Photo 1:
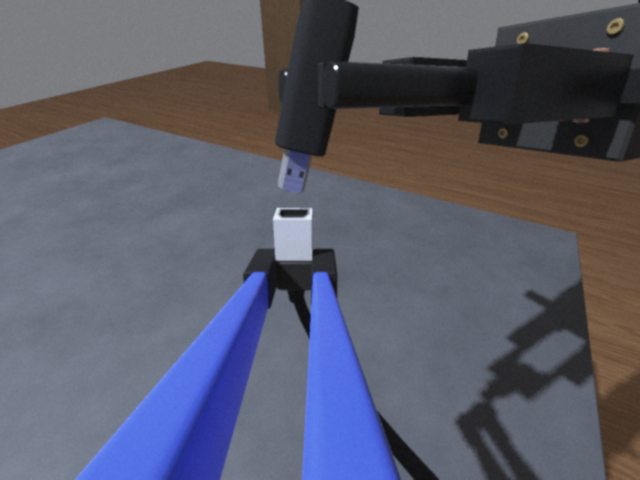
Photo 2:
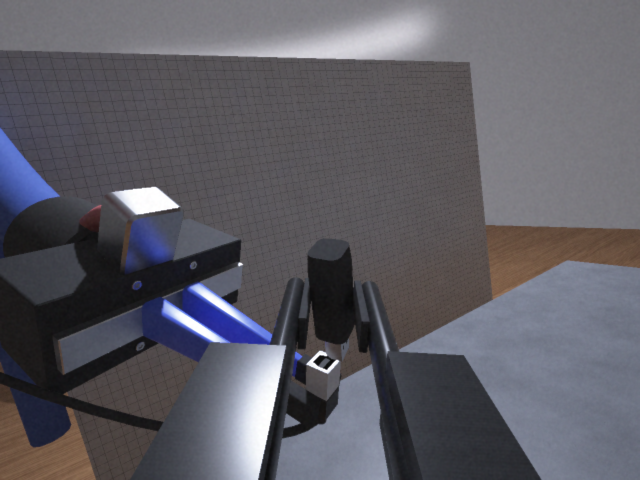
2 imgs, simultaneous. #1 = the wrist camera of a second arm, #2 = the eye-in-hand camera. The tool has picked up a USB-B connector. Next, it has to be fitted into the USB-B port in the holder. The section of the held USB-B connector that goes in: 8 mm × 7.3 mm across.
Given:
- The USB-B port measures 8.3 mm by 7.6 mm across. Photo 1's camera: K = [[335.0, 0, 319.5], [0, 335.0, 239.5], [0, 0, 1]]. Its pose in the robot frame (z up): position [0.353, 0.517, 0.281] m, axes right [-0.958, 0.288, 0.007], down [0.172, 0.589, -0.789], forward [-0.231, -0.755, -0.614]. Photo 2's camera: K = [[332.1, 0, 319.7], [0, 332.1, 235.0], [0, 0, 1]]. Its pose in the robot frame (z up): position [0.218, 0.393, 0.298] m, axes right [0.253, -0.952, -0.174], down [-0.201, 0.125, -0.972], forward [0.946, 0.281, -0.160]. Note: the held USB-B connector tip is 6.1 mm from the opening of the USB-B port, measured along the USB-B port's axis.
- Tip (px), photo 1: (290, 188)
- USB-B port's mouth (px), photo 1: (293, 213)
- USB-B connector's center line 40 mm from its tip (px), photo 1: (323, 39)
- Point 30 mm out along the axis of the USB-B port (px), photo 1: (289, 103)
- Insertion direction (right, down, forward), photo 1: [0.00, 0.92, 0.40]
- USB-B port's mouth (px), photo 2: (323, 361)
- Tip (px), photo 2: (337, 352)
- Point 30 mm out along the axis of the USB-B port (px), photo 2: (327, 295)
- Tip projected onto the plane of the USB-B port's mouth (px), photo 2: (336, 365)
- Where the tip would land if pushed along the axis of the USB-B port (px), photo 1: (291, 207)
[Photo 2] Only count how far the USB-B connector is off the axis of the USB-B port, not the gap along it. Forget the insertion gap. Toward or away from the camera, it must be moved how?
Away from the camera
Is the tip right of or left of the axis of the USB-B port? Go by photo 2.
Right
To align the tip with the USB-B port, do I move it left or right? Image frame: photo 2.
Left
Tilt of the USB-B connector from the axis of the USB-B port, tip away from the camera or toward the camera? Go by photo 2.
Away
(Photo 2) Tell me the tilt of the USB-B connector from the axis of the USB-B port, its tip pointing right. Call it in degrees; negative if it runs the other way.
6.2
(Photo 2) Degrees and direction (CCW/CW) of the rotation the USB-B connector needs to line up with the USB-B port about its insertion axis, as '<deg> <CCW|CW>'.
6.7 CW
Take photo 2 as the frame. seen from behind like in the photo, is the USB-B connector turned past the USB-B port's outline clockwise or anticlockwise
anticlockwise
